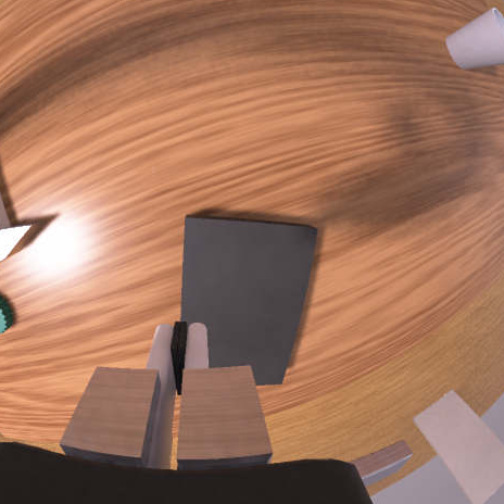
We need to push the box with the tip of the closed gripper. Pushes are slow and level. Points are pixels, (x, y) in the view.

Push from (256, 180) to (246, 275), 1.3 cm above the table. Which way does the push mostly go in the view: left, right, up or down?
down

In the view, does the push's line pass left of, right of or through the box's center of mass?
Through it

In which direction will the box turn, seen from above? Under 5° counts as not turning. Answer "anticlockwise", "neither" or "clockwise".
neither
